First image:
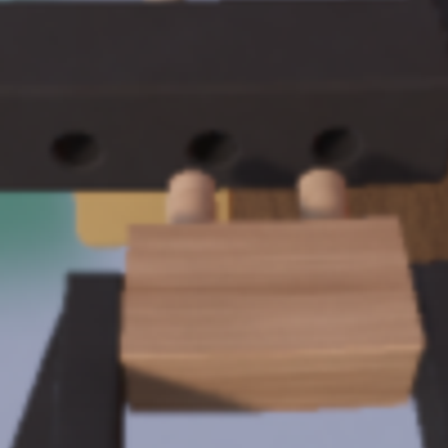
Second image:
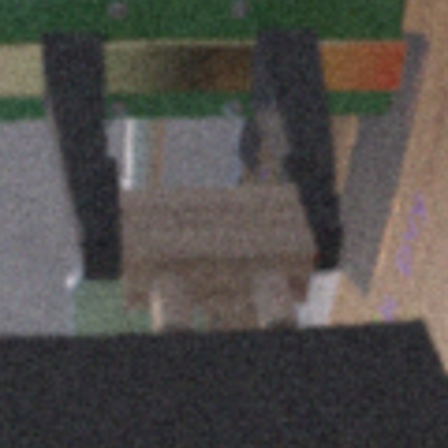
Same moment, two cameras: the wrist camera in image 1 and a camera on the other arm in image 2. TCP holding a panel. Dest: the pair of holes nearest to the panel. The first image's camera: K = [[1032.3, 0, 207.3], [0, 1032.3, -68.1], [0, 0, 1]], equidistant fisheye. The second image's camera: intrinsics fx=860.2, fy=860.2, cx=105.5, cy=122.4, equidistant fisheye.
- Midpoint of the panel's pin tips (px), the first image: (257, 184)
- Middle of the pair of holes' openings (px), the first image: (275, 149)
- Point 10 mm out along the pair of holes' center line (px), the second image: (246, 324)
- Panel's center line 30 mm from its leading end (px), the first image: (268, 343)
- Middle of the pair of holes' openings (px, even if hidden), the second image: (254, 365)
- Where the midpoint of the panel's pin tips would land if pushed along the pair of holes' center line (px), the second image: (234, 369)
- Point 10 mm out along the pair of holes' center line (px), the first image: (280, 194)
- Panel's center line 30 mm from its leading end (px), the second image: (209, 231)
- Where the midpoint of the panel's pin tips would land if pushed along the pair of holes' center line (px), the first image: (253, 146)
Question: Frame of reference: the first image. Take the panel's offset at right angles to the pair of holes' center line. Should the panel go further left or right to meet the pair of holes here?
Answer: right
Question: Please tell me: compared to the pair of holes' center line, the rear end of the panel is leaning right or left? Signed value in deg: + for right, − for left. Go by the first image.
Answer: 0
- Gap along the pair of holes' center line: 9 mm
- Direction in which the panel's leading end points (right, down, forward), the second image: [0.02, 0.52, -0.85]
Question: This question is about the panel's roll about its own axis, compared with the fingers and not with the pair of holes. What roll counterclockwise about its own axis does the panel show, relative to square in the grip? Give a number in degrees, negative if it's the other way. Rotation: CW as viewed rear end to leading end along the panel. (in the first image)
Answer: 0
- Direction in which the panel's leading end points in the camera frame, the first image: [-0.02, -0.51, 0.86]
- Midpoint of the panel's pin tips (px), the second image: (228, 334)
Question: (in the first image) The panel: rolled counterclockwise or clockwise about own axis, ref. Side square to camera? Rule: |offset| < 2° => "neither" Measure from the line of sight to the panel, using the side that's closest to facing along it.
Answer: Clockwise
